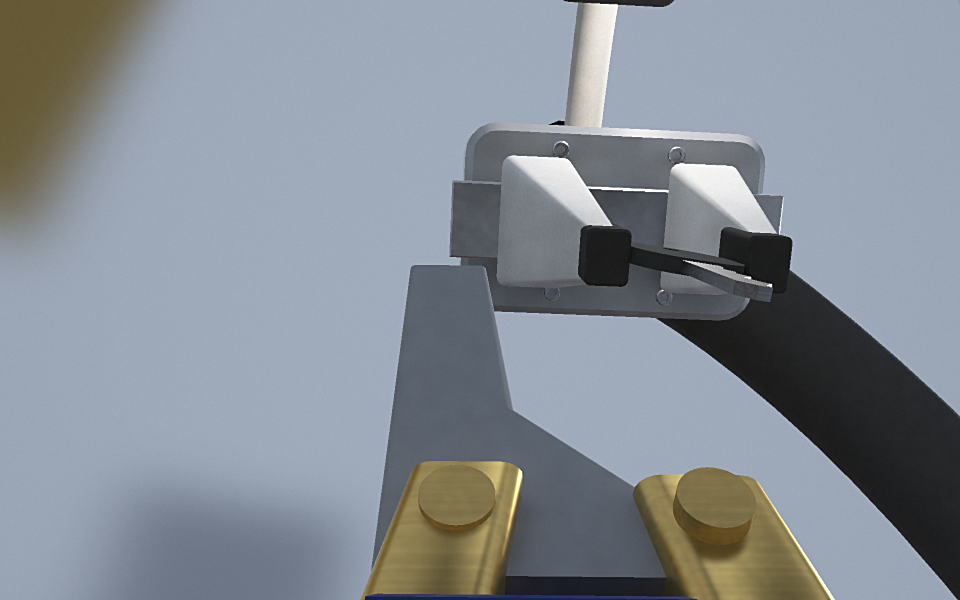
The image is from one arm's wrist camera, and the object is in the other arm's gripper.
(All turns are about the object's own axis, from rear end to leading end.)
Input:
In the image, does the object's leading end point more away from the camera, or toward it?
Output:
toward
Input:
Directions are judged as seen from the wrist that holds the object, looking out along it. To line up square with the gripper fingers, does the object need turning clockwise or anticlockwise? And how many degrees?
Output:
7° clockwise
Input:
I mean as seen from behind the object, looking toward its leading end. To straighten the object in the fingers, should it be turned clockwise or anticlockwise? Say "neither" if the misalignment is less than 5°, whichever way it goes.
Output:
clockwise
